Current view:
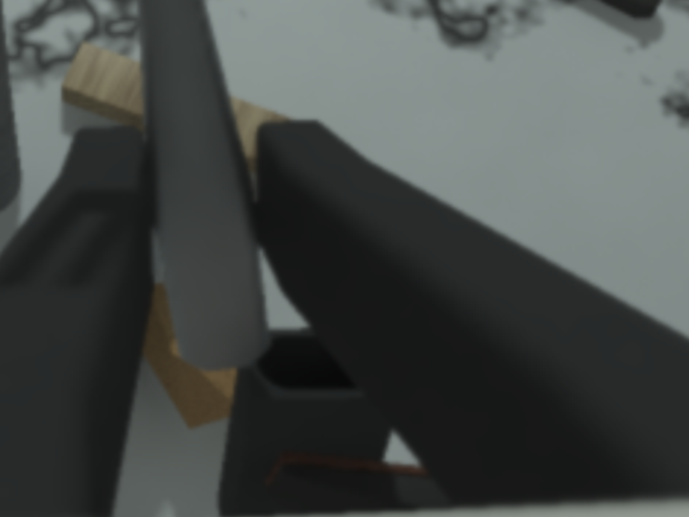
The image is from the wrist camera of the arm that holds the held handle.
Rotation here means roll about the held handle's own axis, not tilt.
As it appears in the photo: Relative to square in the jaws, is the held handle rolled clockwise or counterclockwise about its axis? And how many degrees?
0 degrees
